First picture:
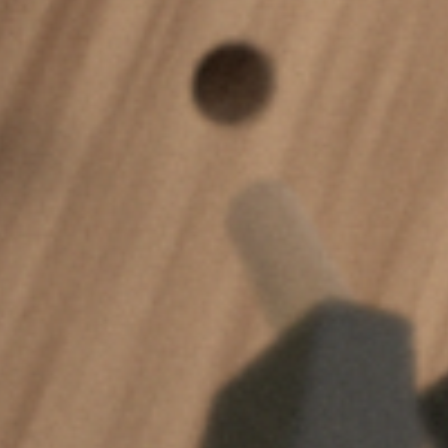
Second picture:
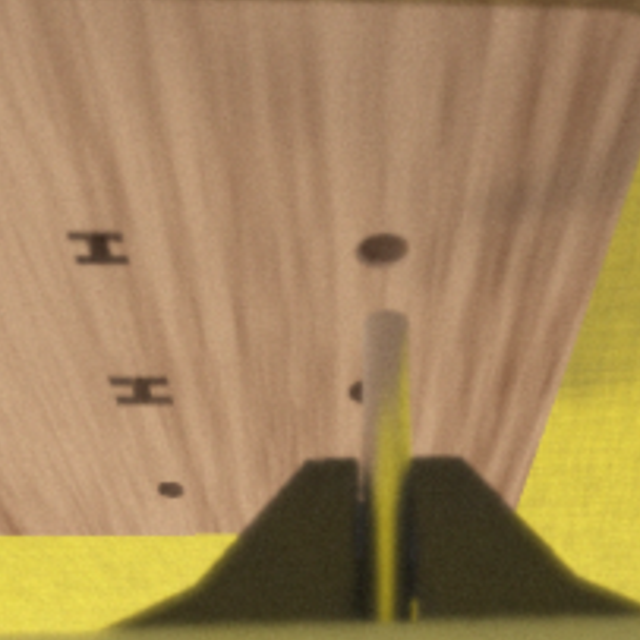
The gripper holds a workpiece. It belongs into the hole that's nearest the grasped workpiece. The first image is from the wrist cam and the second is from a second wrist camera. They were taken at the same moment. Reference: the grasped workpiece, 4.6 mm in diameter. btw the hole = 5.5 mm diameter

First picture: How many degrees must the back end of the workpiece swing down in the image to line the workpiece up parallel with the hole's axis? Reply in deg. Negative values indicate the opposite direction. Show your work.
Tip at (262, 217)
10 mm back along its center line: (313, 316)
If it were straight, that would be at (316, 294)
The difference has a component of 21.2 px down in the image
At about 19.16 px/mm, that's 21.2 / 19.16 = 1.1 mm
Its back end leans asin(1.1 / 10) = 6° that way, so its tip points up in the image
Answer: -6
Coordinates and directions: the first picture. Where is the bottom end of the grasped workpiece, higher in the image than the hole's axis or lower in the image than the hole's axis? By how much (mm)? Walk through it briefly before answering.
Tip at (262, 217), hole at (232, 85)
Gap along the axis ≈ 11.6 mm
Pushed straight in, it lands at (211, 144)
Its miss has a component of 55.7 px down in the image
Scale that way ≈ 15.47 px/mm
Offset = 55.7 / 15.47 = 3.6 mm
Answer: lower, 3.6 mm
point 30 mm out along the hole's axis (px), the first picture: (399, 294)
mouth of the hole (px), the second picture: (384, 252)
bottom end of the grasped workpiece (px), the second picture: (386, 324)
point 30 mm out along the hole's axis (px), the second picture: (390, 508)
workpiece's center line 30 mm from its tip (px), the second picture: (386, 594)
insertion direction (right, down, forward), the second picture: [-0.03, -0.92, 0.39]
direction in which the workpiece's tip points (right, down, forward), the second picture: [-0.01, -0.87, 0.49]
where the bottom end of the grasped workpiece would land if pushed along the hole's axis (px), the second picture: (384, 229)
